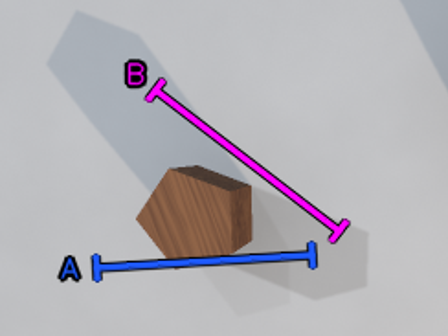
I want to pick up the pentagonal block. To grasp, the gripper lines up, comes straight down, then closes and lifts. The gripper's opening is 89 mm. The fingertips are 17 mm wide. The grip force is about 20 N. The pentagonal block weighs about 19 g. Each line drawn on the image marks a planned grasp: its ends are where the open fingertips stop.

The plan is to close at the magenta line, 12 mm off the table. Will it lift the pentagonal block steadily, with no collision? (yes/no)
no
